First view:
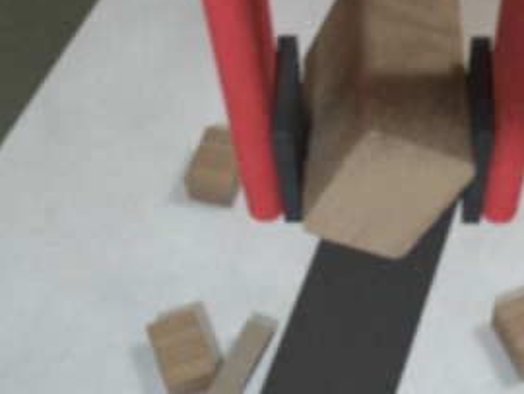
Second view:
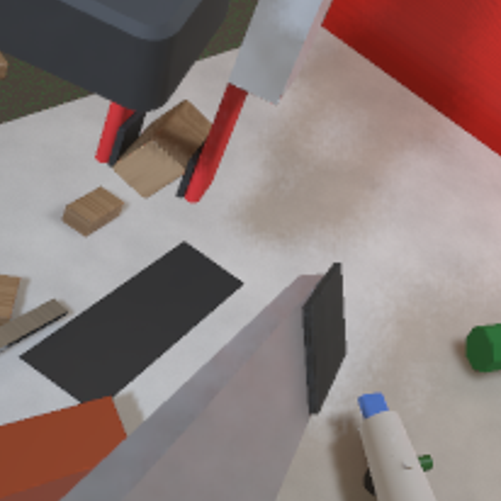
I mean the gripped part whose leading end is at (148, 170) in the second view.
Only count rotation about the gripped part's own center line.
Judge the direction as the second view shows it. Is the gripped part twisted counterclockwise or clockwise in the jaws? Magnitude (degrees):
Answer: clockwise, 28 degrees
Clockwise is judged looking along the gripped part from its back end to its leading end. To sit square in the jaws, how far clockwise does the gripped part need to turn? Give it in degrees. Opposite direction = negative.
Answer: 28
